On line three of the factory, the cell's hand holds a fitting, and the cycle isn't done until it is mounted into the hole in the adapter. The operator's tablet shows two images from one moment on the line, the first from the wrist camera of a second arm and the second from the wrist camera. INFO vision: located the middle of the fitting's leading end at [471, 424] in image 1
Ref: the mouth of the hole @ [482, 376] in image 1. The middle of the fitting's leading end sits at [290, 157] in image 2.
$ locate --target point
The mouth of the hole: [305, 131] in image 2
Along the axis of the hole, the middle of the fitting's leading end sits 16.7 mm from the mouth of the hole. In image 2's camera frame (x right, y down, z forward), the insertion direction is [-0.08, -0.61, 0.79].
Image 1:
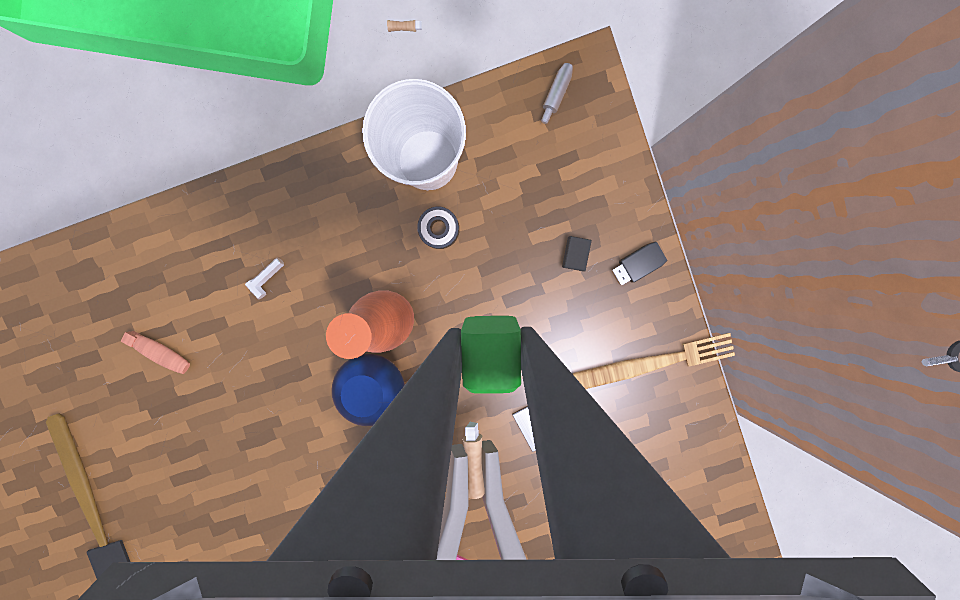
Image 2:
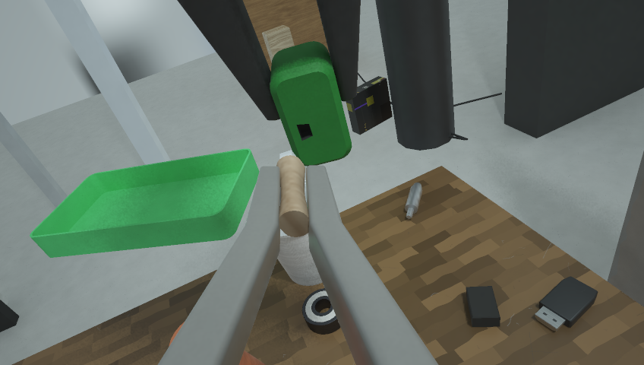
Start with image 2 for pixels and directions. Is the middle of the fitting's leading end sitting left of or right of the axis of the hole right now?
left
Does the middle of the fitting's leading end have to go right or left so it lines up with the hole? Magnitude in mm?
right, 4.7 mm
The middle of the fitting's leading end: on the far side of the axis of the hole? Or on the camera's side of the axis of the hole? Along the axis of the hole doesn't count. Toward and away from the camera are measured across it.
camera's side
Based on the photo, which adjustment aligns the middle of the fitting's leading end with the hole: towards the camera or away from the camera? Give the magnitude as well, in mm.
away, 1.9 mm
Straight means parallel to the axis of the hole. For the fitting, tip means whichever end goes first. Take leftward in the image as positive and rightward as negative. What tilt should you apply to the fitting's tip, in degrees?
-2°
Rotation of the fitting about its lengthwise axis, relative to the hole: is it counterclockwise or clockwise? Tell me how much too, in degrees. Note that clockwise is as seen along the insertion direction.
counterclockwise, 15°
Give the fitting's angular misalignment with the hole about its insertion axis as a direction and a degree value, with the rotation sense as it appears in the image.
anticlockwise 15 deg
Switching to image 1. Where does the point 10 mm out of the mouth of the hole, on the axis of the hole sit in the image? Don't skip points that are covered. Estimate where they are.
[482, 403]
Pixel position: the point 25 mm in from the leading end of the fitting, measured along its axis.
[475, 490]
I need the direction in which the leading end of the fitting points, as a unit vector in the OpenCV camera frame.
[-0.05, -0.99, -0.12]
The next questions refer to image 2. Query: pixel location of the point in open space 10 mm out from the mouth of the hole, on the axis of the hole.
[306, 149]
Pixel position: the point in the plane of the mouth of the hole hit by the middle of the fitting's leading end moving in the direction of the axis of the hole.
[289, 126]
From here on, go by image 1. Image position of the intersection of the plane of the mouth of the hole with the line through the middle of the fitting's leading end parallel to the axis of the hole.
[470, 379]
